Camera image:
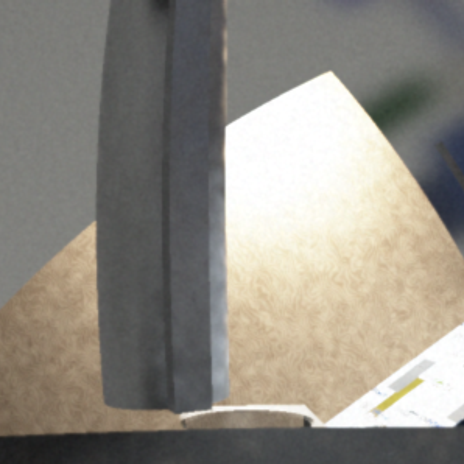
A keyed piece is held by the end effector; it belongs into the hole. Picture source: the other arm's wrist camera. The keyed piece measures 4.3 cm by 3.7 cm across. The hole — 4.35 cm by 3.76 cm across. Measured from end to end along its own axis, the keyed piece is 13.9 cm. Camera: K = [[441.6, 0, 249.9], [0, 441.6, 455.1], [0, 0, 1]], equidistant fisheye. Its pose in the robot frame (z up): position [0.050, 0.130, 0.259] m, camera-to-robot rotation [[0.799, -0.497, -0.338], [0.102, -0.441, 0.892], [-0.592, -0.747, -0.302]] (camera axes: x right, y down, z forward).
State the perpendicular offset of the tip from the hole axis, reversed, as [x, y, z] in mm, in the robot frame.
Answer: [18.9, 2.8, -13.8]
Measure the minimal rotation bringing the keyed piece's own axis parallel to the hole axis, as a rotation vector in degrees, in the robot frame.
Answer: [-2, 0, 2]
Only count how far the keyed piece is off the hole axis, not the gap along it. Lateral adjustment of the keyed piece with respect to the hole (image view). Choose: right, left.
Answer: Right
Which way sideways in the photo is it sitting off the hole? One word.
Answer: left
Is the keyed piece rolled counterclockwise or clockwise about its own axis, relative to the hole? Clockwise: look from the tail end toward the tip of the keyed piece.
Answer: Counterclockwise
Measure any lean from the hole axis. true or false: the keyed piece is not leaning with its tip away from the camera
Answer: false
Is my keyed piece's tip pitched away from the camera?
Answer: Yes.
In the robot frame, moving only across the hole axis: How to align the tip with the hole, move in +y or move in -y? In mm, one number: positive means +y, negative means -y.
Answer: 2.8
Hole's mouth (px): (247, 420)
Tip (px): (166, 396)
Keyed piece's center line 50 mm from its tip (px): (161, 225)
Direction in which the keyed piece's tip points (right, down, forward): [0.01, 0.95, 0.32]
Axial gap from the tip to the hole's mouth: 7.7 mm
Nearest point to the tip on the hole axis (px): (247, 394)
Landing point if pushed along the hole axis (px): (167, 422)
